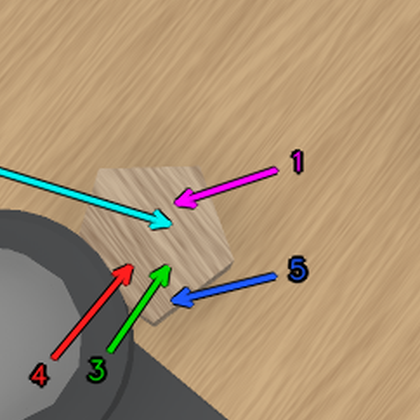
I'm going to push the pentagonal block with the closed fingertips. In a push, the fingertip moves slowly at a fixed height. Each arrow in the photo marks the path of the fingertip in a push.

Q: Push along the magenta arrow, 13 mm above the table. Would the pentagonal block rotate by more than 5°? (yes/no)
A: yes
